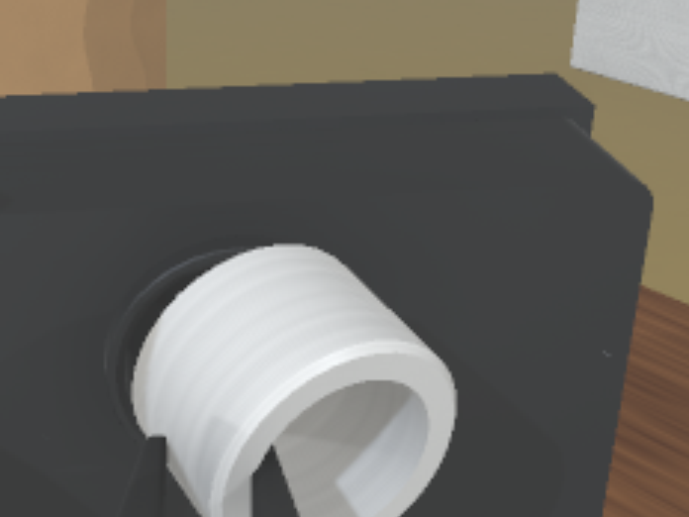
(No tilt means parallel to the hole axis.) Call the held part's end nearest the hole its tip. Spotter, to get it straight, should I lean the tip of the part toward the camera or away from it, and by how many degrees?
Away from the camera, 13°

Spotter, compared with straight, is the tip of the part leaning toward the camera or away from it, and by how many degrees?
Toward the camera, 13°

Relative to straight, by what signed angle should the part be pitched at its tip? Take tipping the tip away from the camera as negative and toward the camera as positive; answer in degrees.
-13°

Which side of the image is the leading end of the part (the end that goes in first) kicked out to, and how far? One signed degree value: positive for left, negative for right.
16°

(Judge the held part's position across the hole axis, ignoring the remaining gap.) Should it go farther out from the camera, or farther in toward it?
Farther out from the camera, 17.2 mm.

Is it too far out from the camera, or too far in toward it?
Too far in toward the camera, 17.2 mm.
